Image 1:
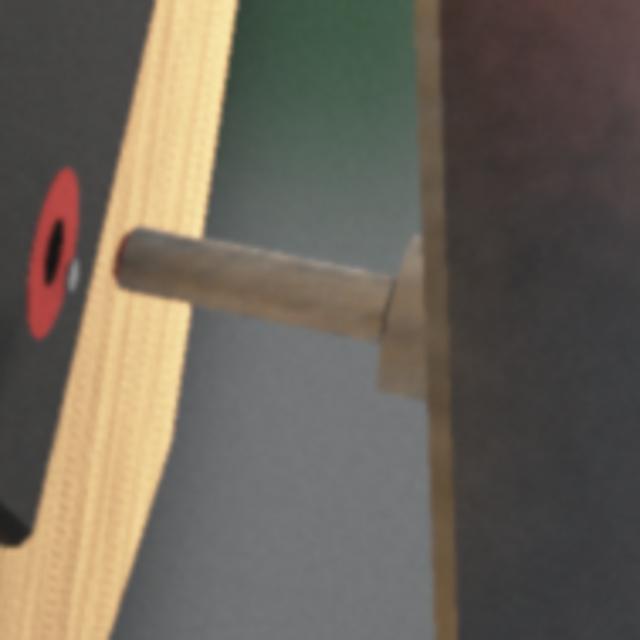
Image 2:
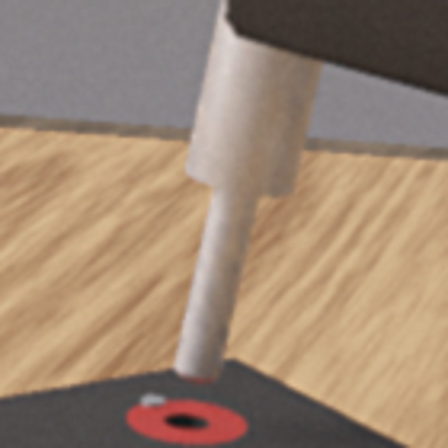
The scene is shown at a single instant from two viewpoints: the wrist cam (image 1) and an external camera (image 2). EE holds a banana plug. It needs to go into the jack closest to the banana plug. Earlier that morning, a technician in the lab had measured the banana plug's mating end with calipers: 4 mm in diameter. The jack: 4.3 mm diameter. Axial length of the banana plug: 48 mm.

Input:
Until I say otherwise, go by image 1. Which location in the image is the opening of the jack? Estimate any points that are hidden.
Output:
(53, 252)

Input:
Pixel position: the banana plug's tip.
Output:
(121, 255)

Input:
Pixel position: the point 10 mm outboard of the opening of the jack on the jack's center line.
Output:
(211, 266)

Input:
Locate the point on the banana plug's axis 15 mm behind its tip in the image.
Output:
(352, 303)

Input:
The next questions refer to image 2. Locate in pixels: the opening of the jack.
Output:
(186, 422)

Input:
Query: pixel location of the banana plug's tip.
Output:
(196, 377)

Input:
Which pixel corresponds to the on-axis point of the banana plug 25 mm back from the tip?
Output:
(257, 102)

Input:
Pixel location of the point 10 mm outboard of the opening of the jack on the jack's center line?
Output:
(198, 314)

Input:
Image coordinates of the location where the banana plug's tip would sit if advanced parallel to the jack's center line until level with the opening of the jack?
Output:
(190, 424)

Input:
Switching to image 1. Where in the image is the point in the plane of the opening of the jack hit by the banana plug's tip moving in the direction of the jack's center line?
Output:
(51, 249)

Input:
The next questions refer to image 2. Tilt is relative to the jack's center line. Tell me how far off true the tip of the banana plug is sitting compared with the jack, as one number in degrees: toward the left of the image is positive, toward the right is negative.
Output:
6°

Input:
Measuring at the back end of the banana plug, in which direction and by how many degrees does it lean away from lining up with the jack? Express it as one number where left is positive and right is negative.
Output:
-6°

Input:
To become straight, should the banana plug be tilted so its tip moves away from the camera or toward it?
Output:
It should be tilted so its tip moves away from the camera.

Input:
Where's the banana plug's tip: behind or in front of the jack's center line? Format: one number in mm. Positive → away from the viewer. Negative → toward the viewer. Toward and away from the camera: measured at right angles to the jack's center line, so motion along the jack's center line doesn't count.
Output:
0
